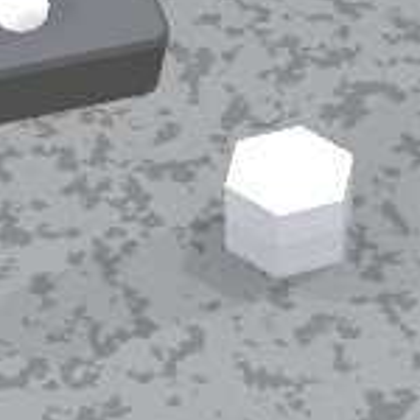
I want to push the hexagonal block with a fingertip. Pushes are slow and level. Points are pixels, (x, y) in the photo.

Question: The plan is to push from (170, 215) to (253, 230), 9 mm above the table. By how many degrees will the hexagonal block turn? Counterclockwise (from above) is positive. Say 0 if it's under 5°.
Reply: 29
